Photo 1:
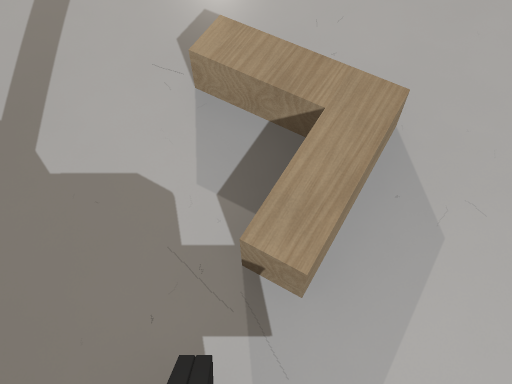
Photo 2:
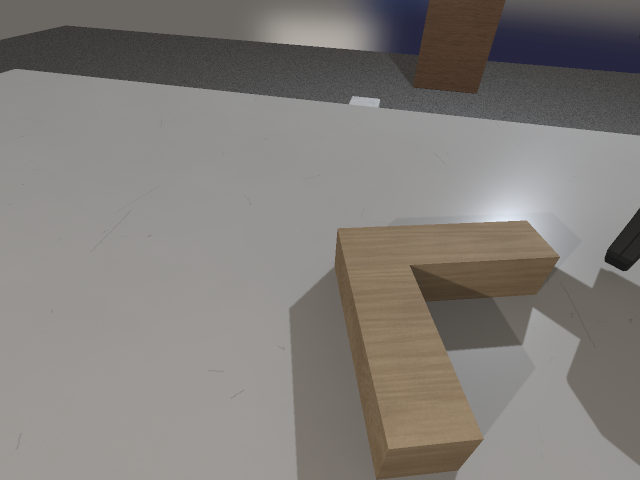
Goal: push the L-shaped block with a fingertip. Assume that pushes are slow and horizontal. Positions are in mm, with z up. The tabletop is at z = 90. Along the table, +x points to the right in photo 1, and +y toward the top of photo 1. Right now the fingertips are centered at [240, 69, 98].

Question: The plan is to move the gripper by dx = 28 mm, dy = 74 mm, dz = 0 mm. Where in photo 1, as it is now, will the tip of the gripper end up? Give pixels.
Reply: [281, 174]

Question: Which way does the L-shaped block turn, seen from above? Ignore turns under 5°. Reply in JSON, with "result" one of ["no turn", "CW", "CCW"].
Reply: {"result": "no turn"}
